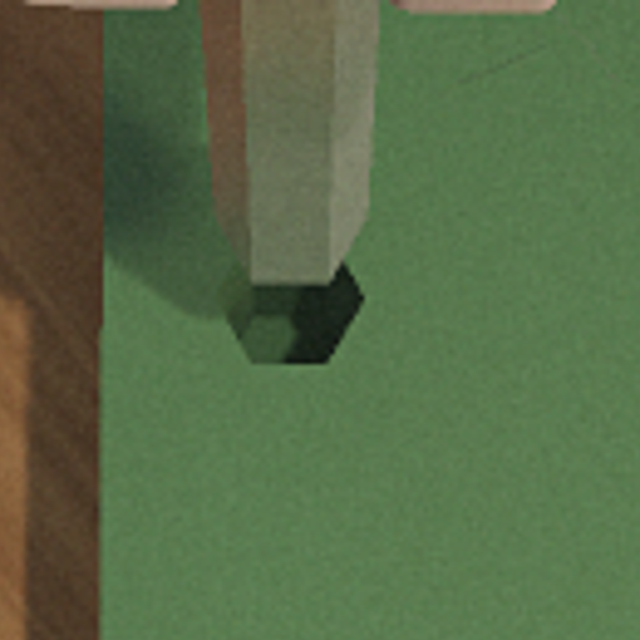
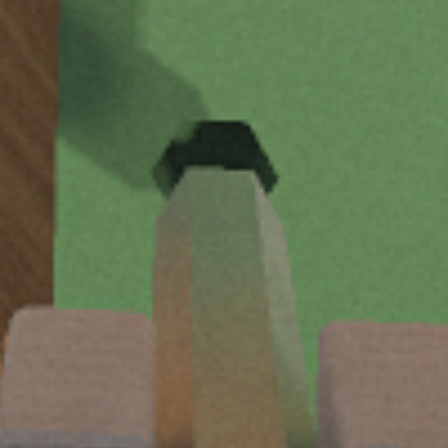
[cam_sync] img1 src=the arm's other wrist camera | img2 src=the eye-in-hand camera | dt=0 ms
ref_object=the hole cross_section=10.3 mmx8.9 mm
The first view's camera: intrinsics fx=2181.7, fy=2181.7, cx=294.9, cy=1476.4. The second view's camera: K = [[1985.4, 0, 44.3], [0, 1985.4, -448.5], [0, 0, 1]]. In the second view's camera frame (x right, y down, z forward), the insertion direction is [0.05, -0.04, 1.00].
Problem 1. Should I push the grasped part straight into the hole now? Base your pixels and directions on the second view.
Yes. It's lined up and straight, so push it straight in.
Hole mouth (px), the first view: (289, 297)
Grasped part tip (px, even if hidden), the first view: (290, 221)
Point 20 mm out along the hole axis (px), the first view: (292, 121)
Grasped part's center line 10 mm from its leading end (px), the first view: (290, 128)
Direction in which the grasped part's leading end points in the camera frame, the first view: [0.00, -0.03, 1.00]
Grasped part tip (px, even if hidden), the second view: (218, 221)
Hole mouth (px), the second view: (214, 175)
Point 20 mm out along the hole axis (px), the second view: (224, 276)
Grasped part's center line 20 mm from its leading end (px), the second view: (226, 337)
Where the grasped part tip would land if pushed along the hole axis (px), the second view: (214, 176)
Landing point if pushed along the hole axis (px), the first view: (289, 298)
